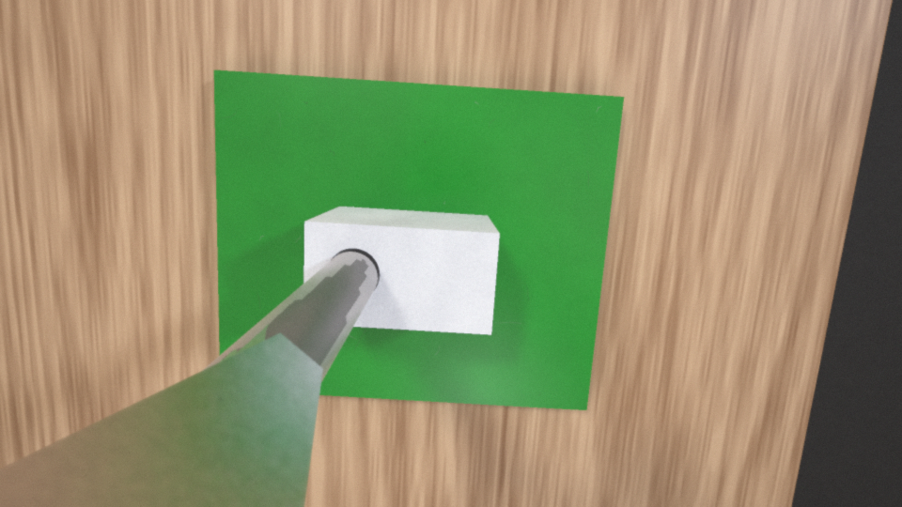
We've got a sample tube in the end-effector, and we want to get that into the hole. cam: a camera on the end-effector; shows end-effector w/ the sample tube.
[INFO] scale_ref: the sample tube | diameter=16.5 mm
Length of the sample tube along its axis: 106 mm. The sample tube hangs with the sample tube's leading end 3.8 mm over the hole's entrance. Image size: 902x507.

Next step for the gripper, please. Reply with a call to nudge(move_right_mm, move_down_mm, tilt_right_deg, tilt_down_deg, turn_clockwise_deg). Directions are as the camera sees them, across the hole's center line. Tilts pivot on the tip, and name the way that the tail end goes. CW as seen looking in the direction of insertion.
nudge(-0.3, 0.1, 0, 0, 0)
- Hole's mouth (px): [353, 274]
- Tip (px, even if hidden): [352, 276]
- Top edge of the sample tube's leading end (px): [351, 253]
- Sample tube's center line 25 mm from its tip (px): [335, 297]
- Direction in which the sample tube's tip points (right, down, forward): [0.00, -0.18, 0.98]
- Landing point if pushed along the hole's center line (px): [354, 273]
